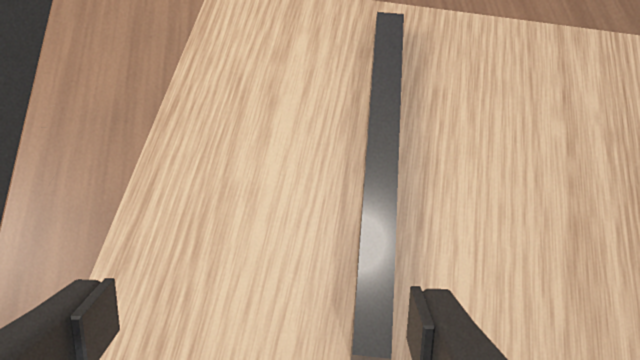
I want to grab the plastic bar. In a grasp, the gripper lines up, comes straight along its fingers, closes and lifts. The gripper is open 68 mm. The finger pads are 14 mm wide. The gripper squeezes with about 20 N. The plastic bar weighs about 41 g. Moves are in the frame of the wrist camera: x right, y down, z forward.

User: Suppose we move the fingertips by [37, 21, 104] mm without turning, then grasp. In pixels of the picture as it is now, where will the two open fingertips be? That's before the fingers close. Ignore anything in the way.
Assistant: [296, 293] and [451, 297]

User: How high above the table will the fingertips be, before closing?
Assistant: 13 mm

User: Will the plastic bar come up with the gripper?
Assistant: Yes

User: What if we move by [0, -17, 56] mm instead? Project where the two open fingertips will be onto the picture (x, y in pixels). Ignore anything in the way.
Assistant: [182, 214] and [379, 219]

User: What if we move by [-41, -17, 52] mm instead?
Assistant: [57, 215] and [258, 220]
